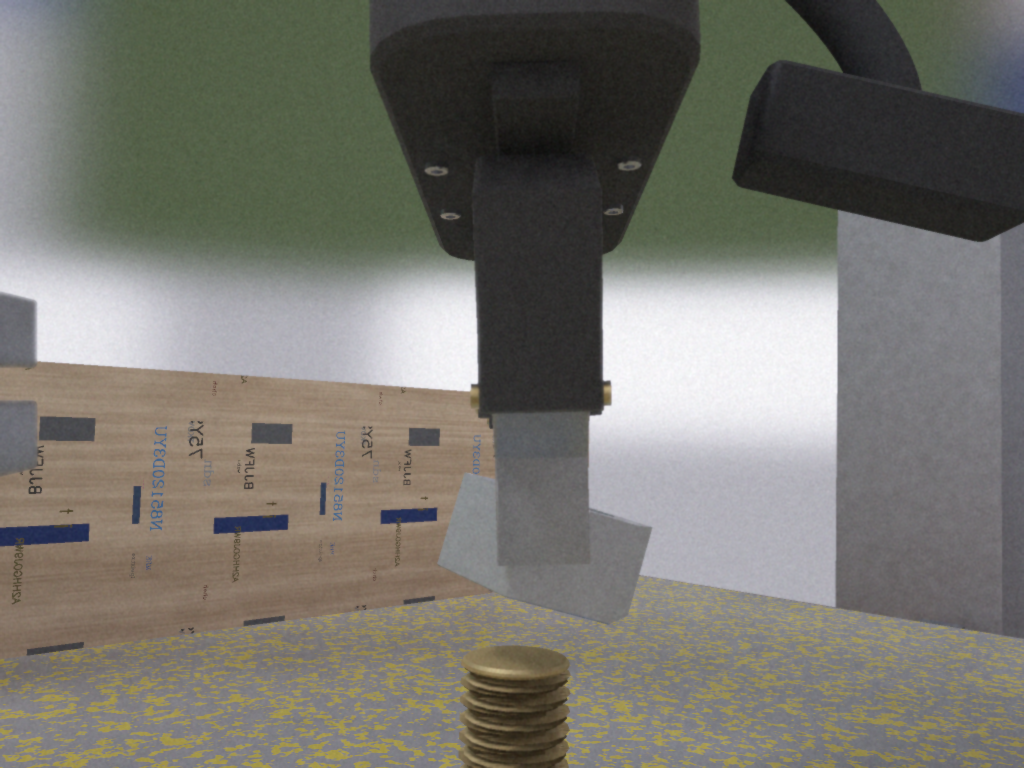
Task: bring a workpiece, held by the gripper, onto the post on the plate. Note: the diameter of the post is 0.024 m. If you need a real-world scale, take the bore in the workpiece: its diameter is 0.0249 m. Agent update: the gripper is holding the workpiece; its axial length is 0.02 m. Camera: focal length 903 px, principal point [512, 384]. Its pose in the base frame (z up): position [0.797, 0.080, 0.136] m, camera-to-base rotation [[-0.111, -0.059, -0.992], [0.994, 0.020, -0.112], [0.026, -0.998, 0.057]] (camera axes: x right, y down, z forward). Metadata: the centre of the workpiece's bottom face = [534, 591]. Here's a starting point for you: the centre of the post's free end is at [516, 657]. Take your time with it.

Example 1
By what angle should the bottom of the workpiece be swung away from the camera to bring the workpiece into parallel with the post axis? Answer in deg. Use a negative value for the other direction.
2
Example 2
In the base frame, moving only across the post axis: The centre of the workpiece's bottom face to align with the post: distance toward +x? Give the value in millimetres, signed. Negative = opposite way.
0
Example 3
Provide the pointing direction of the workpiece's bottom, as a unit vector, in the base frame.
[0.06, -0.25, -0.97]
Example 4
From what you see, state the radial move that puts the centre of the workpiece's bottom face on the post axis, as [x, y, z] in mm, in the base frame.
[0.2, -3.6, 0.0]
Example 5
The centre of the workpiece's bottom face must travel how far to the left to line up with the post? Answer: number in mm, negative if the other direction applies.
4
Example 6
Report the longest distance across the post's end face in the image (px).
100
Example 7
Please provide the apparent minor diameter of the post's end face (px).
25
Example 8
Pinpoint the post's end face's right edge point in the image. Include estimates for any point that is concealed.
[566, 658]
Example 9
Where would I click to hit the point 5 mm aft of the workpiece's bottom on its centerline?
[540, 569]
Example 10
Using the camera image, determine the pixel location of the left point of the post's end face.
[465, 655]
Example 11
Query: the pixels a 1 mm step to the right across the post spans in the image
4.6
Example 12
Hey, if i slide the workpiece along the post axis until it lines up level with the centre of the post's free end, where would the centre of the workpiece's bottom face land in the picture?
[532, 657]
